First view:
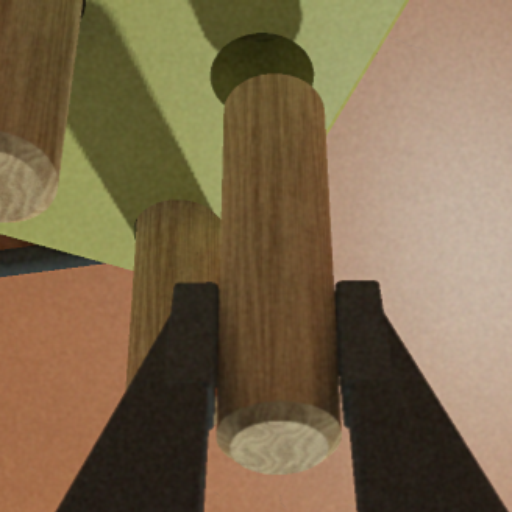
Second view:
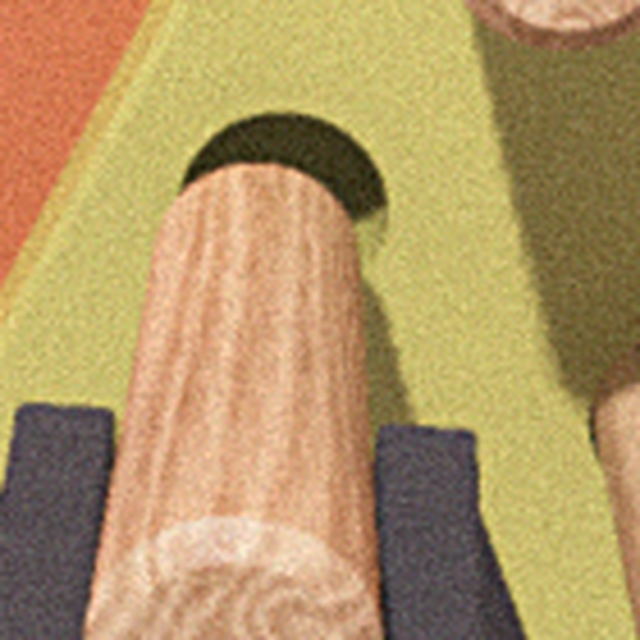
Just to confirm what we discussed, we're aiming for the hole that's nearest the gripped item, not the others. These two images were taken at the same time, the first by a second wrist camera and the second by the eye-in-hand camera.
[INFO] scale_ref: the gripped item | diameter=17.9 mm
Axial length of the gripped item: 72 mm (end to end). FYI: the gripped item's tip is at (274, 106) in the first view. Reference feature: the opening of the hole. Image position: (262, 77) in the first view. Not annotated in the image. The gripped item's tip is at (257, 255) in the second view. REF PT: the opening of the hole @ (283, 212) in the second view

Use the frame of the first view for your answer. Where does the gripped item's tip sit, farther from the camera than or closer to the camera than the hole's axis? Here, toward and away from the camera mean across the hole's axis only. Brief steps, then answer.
The first view: tip at (274, 106), hole at (262, 77)
The second view: tip at (257, 255), hole at (283, 212)
Let g be the gap along the axis, d the offset away from the first view's camera, and s the offset to the right in the first view
s ≈ 2.0 mm
In the first view it looks 5.1 mm out along the axis: 0.6 g + 0.8 d - 0.01 s = 5.1
In the second view it looks 3.9 mm out along the axis: 0.35 g - 0.94 d + 0.03 s = 3.9
Solving: g = 9.3 mm, d = -0.6 mm
Answer: Closer

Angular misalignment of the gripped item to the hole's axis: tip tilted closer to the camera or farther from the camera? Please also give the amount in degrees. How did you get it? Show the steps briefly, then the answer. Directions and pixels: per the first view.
If it were straight, the gripped item would be seen about 38° from end-on
It's seen about 41° from end-on
Its back end leans 41 - 38 = 3° farther from the camera, so its tip points closer to the camera
Answer: 3° closer

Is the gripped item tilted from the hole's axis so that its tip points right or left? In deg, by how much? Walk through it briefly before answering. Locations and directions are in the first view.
Tip at (274, 106)
50 mm back along its center line: (277, 325)
If it were straight, that would be at (282, 317)
The difference has a component of 5.7 px left
At about 6.61 px/mm, that's 5.7 / 6.61 = 0.9 mm
Its back end leans asin(0.9 / 50) = 1° that way, so its tip points right
Answer: 1° right
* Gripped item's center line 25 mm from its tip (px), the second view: (250, 364)
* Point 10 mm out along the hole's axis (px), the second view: (279, 252)
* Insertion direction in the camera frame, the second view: [0.01, -0.42, 0.91]
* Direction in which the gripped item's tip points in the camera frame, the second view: [-0.01, -0.39, 0.92]
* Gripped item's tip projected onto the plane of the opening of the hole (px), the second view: (261, 217)
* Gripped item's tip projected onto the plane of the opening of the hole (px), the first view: (272, 74)
